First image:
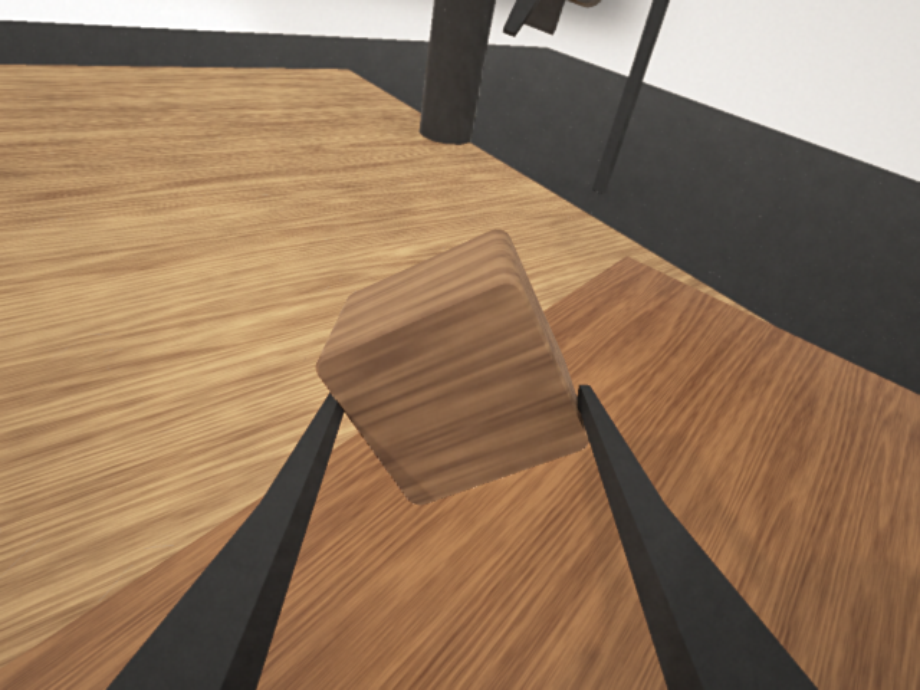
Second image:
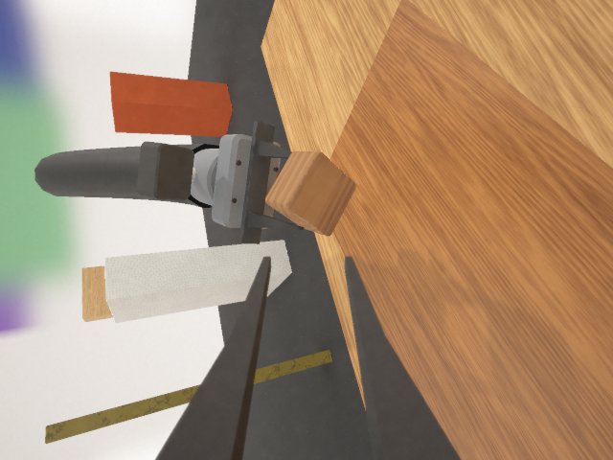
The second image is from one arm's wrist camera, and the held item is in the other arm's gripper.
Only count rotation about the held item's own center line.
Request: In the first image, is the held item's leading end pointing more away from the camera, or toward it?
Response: away
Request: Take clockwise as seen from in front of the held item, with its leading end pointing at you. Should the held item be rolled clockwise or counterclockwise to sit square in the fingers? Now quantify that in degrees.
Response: counterclockwise, 25°
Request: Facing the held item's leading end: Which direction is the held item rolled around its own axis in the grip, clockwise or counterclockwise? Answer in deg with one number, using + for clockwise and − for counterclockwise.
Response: 25
